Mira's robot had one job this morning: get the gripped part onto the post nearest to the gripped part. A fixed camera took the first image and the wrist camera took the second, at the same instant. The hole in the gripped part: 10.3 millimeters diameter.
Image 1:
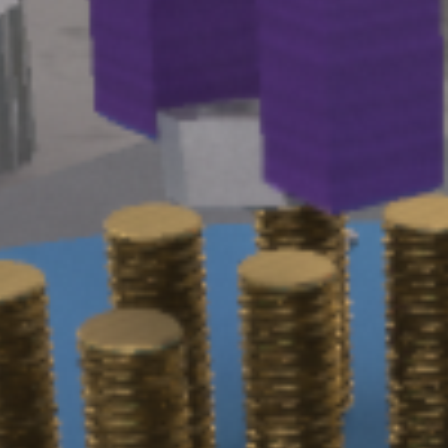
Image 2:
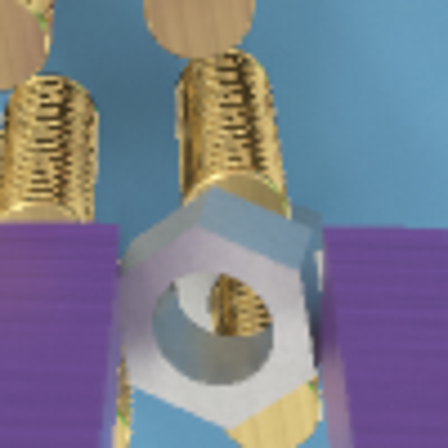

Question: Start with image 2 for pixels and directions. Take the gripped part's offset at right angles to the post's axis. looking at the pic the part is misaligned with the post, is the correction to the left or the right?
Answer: to the right
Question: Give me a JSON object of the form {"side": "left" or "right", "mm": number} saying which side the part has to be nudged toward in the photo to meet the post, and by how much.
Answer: {"side": "right", "mm": 1.1}
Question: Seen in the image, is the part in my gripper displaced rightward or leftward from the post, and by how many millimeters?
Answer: Leftward, 1.1 mm
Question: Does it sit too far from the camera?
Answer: Yes.
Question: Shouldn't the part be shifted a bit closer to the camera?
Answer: Yes
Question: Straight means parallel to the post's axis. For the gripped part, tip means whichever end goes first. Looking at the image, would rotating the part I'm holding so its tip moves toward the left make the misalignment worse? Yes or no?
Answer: No
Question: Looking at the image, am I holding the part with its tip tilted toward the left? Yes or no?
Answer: No
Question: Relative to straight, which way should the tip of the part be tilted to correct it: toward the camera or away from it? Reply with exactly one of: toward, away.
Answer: toward
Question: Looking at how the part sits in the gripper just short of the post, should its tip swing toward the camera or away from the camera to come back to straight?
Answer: Its tip should swing 6° toward the camera.
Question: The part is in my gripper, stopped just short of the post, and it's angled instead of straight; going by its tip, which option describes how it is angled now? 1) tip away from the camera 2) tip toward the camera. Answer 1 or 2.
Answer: 1
